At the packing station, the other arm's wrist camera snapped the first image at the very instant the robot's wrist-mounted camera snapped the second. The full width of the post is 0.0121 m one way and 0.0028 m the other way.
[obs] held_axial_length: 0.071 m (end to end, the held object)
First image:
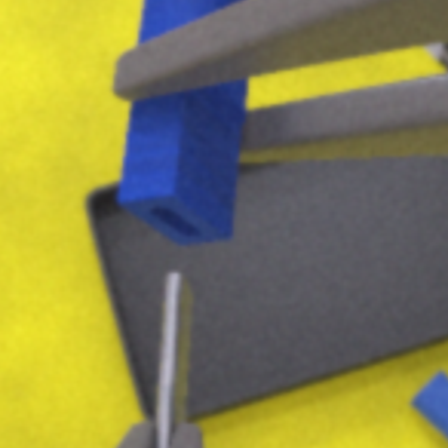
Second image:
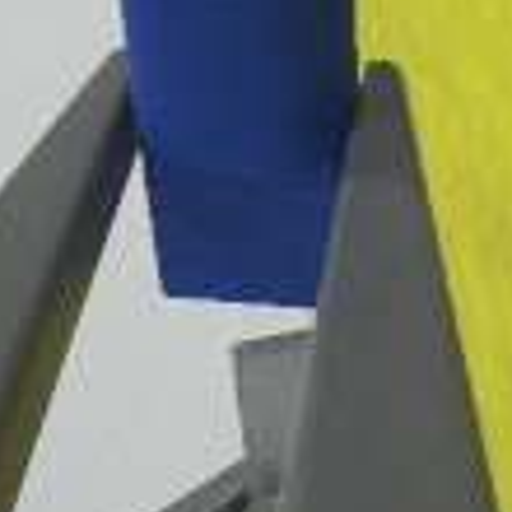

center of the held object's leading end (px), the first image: (176,222)
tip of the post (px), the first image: (180,285)
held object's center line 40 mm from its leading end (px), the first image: (199,13)
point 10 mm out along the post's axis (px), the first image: (184,227)
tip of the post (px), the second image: (284,342)
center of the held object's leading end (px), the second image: (262,270)
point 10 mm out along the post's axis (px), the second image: (278,277)
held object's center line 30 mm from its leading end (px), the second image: (242,45)
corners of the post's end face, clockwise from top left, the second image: (229,343), (334,323), (340,340), (234,361)
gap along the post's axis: 0.0103 m
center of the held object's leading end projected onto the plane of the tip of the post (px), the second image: (268,337)
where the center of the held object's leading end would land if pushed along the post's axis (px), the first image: (171,282)

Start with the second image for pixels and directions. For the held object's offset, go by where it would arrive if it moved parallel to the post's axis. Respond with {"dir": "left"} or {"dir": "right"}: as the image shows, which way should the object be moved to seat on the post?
{"dir": "right"}

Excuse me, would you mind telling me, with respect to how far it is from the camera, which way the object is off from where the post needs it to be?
Too far from the camera

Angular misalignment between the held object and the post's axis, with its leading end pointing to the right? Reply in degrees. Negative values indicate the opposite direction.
0

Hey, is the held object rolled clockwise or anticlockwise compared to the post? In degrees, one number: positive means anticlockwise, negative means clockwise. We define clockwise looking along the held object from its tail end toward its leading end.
-22

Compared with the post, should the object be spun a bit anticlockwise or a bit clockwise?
anticlockwise
